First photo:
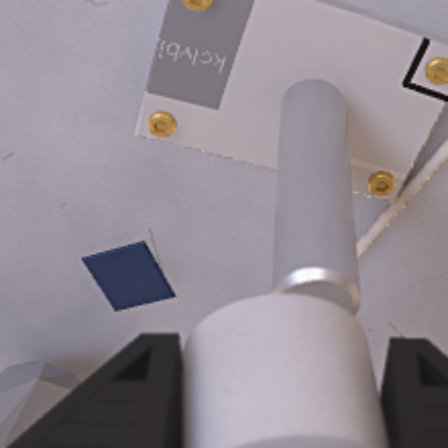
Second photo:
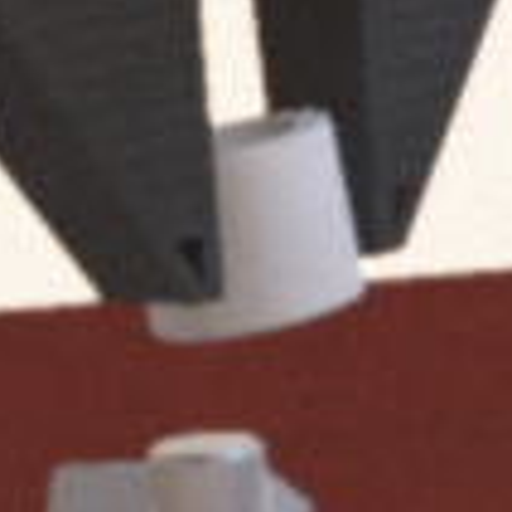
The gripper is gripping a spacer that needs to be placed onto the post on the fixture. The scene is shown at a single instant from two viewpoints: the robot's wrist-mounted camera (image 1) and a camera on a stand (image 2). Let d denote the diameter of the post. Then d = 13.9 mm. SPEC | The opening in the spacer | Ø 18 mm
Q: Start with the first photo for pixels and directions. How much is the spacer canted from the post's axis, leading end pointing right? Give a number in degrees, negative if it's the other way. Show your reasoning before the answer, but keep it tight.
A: Leading end at [275, 356]
10 mm back along its center line: [281, 418]
If it were straight, that would be at [273, 416]
The difference has a component of 8.3 px right
At about 7.92 px/mm, that's 8.3 / 7.92 = 1.0 mm
Its tail end leans asin(1.0 / 10) = 6° that way, so its leading end points left
Answer: -6
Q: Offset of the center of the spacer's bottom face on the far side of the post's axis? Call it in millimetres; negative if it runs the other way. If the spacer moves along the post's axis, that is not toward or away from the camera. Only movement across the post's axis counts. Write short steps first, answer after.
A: The first photo: leading end at [275, 356], post at [316, 307]
The second photo: leading end at [258, 309], post at [203, 443]
Let g be the gap along the axis, d the offset away from the first photo's camera, and s the offset to the right in the first photo
s ≈ -5.8 mm
In the first photo it looks 6.6 mm out along the axis: 0.71 g + 0.71 d + 0.03 s = 6.6
In the second photo it looks 14.9 mm out along the axis: 0.98 g + 0.13 d - 0.14 s = 14.9
Solving: g = 15.1 mm, d = -5.6 mm
Answer: -5.6
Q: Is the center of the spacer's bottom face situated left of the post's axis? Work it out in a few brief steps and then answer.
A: Leading end at [275, 356], post at [316, 307]
Gap along the axis ≈ 15.1 mm
Pushed straight on, it lands at [277, 280]
Its miss has a component of 38.6 px left
Scale that way ≈ 6.64 px/mm
Offset = 38.6 / 6.64 = 5.8 mm
Answer: Yes
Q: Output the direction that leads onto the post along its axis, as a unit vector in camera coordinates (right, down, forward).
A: [-0.02, -0.77, 0.63]
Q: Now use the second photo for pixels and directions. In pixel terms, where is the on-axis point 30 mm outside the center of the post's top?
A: [176, 191]
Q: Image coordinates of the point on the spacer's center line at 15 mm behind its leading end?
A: [231, 186]
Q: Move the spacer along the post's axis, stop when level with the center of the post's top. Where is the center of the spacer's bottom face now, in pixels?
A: [271, 435]
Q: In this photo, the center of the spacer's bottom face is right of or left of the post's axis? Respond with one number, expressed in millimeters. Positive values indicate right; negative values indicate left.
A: 8.1
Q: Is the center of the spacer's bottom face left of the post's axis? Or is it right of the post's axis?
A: Right
